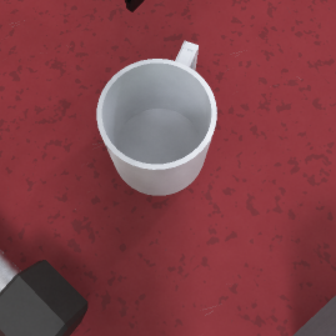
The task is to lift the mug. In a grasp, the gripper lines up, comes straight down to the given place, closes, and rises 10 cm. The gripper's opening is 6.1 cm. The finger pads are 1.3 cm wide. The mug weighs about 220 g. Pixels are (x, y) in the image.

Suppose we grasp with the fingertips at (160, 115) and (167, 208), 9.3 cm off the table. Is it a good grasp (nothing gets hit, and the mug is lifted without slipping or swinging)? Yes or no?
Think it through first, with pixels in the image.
Way in: clear.
Between the pads: nothing. They close 0.6 cm short of it.
Answer: No
